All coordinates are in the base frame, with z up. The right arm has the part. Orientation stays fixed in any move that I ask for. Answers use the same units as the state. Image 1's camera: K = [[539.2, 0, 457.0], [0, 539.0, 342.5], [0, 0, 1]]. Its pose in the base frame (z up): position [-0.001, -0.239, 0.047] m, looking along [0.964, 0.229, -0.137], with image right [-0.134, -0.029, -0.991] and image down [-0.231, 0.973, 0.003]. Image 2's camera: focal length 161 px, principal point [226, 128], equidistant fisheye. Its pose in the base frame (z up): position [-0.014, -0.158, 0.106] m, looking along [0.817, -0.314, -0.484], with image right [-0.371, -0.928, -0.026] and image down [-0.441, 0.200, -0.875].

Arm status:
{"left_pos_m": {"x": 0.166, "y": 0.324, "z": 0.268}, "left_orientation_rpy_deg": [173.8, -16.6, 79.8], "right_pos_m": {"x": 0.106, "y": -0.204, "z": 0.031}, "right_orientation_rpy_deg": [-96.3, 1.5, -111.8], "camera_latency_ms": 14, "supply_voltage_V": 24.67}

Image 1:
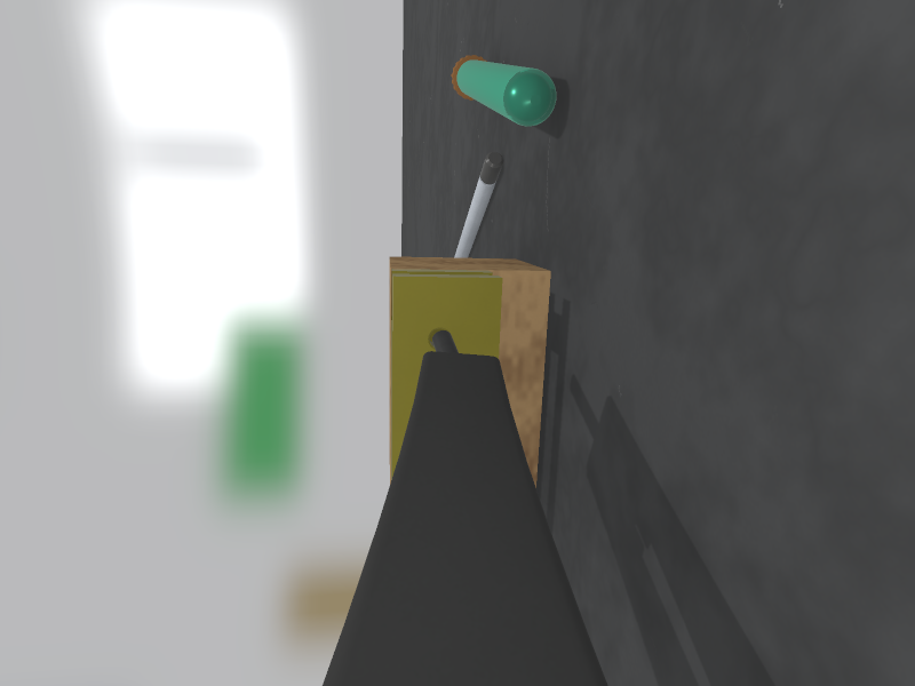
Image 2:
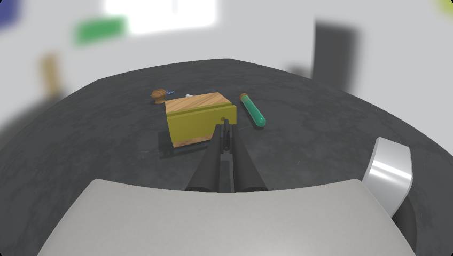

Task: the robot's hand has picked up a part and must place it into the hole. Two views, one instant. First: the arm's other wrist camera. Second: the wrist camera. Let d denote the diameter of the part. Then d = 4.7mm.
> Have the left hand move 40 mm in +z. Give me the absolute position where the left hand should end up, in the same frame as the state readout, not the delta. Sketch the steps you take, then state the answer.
Now at {"x": 0.166, "y": 0.324, "z": 0.268}
Move by {"x": 0.000, "y": 0.000, "z": 0.040}
x: 0.166 + 0.000 = 0.166
y: 0.324 + 0.000 = 0.324
z: 0.268 + 0.040 = 0.308
So: {"x": 0.166, "y": 0.324, "z": 0.308}
